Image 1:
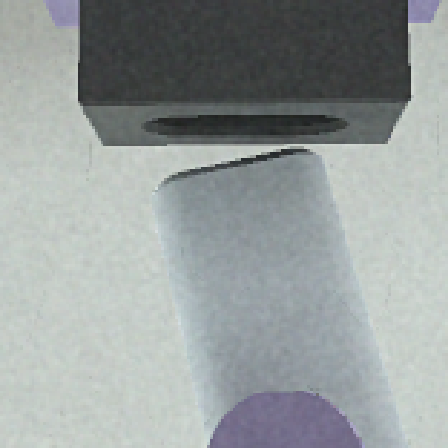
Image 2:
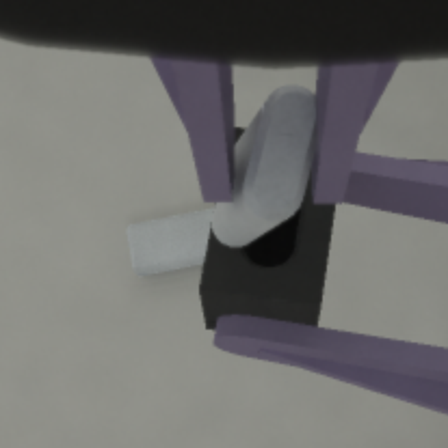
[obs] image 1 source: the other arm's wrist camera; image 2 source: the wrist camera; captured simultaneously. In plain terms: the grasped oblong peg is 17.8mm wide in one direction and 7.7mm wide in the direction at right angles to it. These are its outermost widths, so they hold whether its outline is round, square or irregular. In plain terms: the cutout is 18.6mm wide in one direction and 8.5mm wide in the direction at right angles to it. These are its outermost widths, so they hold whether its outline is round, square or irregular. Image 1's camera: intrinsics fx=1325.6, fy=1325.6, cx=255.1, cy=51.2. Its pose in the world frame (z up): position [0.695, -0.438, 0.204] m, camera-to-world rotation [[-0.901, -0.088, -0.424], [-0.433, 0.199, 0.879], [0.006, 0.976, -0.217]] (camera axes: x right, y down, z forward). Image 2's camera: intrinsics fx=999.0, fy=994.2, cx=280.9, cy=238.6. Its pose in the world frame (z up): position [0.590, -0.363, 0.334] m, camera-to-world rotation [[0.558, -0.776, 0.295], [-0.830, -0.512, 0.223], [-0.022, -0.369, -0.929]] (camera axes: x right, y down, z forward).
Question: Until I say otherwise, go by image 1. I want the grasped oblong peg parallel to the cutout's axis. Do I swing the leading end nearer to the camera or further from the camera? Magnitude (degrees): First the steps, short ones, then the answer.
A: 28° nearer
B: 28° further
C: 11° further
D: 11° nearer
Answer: If it were straight, the grasped oblong peg would be seen about 80° from end-on
It's seen about 69° from end-on
Its back end leans 80 - 69 = 11° nearer to the camera, so its leading end points further from the camera
Final answer: D
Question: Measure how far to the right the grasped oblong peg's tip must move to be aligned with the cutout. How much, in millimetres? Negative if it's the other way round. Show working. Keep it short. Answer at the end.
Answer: Leading end at (234, 170), cutout at (244, 126)
Gap along the axis ≈ 3.4 mm
Pushed straight in, it lands at (234, 137)
Its miss has a component of 10.7 px to the left
Scale that way ≈ 10.16 px/mm
Offset = 10.7 / 10.16 = 1.1 mm
Final answer: 1.1
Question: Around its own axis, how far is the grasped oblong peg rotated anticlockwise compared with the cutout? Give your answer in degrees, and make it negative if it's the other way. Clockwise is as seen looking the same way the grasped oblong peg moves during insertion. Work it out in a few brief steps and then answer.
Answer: Across its leading end, its midline runs from (159, 186) to (308, 154)
Matched to the cutout, that would run from (159, 188) to (308, 152)
So it's rolled about 4° clockwise
Final answer: -4
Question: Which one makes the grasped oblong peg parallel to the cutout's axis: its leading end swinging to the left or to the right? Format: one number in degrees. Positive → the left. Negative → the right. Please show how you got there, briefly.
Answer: Leading end at (234, 170)
20 mm back along its center line: (286, 364)
If it were straight, that would be at (236, 376)
The difference has a component of 49.4 px to the right
At about 10.58 px/mm, that's 49.4 / 10.58 = 4.7 mm
Its back end leans asin(4.7 / 20) = 14° that way, so its leading end points to the left
Final answer: -14
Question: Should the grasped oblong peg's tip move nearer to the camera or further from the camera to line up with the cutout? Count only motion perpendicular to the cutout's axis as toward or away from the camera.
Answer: nearer
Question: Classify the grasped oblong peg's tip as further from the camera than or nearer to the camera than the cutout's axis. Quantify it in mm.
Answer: further, 5.3 mm
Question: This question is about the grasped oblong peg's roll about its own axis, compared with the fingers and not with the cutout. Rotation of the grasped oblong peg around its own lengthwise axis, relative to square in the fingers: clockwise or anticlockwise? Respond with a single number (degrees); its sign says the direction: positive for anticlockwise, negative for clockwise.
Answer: -14
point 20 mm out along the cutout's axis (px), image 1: (247, 337)
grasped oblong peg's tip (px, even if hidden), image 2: (242, 194)
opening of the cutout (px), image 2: (273, 213)
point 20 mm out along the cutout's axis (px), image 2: (275, 160)
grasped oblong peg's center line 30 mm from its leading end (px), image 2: (273, 162)
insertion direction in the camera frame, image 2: [-0.02, 0.36, 0.93]
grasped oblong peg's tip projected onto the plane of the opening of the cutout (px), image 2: (242, 202)
